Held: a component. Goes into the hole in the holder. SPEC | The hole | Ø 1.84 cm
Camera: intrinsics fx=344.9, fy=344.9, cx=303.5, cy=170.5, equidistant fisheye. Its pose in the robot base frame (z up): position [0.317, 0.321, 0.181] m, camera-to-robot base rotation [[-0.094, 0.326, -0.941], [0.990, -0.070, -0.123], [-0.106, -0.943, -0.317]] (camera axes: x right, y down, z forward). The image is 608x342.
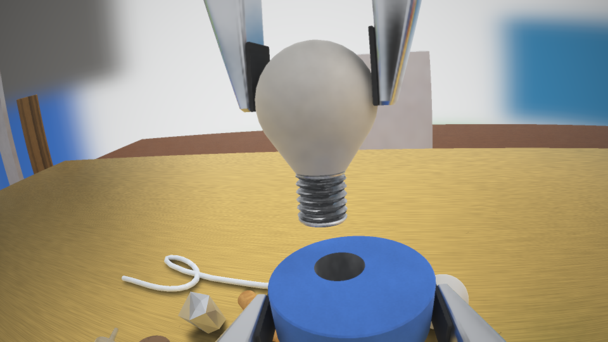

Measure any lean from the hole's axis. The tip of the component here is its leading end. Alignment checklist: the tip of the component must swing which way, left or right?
right

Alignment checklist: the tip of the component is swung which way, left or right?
left

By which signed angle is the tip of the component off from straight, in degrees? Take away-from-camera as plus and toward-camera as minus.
-6.9°

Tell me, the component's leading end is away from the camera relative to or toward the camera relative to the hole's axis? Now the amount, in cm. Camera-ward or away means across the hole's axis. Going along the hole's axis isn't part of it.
Away, 0.1 cm

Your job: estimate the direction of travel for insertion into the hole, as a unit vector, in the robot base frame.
[0.01, 0.00, -1.00]

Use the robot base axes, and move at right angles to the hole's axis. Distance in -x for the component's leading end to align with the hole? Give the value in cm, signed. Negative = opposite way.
-0.1

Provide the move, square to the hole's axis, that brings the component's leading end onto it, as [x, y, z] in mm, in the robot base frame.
[1.0, 4.5, 0.0]
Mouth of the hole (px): (339, 265)
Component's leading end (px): (322, 219)
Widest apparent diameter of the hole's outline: 51 px
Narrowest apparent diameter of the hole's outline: 28 px
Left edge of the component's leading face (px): (300, 220)
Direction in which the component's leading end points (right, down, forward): [0.06, 0.98, 0.20]
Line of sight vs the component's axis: 70.4°
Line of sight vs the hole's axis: 55.6°
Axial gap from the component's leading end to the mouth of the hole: 1.9 cm
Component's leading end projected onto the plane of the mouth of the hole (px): (327, 264)
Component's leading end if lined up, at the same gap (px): (336, 219)
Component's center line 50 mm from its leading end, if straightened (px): (307, 67)
